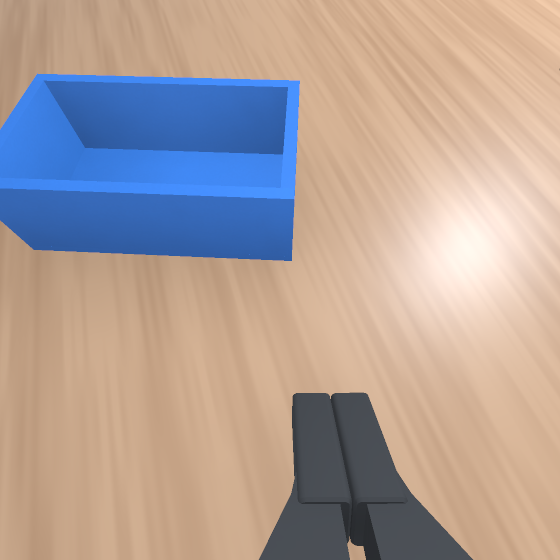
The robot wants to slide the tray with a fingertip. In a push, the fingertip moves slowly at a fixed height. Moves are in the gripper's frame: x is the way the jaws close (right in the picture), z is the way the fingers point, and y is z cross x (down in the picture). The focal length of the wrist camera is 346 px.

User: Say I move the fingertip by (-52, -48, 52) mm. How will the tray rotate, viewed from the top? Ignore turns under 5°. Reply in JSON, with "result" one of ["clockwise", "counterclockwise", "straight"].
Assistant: {"result": "straight"}
